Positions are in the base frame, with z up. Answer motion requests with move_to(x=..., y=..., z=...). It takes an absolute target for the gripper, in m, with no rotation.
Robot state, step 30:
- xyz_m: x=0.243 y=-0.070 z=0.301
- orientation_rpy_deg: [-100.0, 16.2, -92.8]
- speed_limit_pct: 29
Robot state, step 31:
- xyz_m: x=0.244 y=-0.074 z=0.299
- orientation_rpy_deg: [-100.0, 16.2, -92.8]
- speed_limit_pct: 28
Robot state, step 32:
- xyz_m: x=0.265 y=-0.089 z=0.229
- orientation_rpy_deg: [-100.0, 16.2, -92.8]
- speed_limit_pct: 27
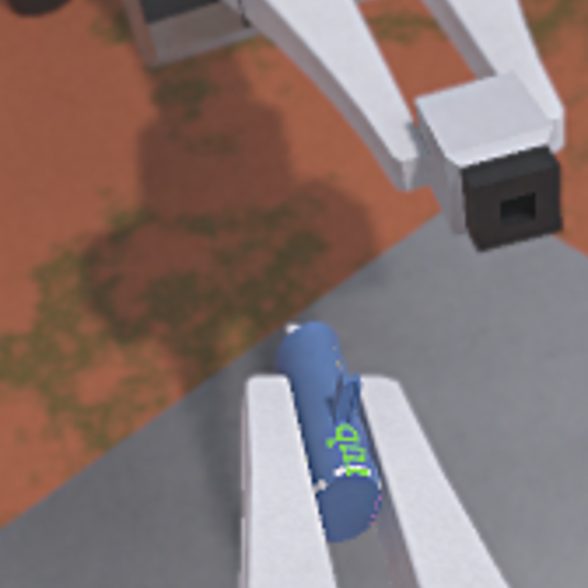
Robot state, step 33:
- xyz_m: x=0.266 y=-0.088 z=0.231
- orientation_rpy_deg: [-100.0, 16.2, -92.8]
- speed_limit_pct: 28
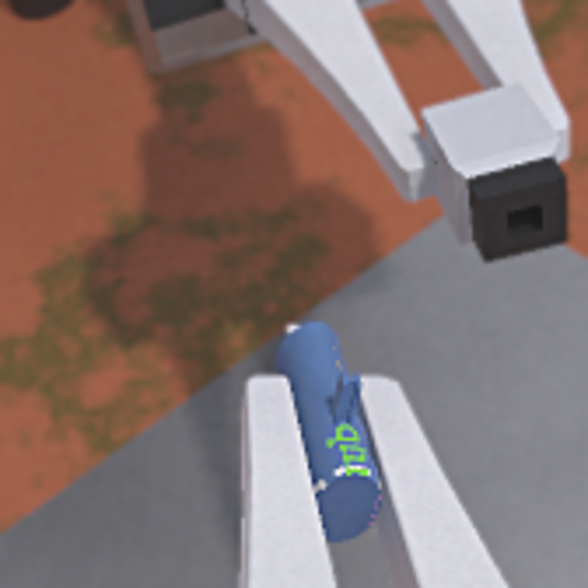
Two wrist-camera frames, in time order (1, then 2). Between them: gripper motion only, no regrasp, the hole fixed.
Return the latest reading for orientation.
[-100.0, 16.2, -92.8]

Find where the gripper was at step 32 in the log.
x=0.265 y=-0.089 z=0.229
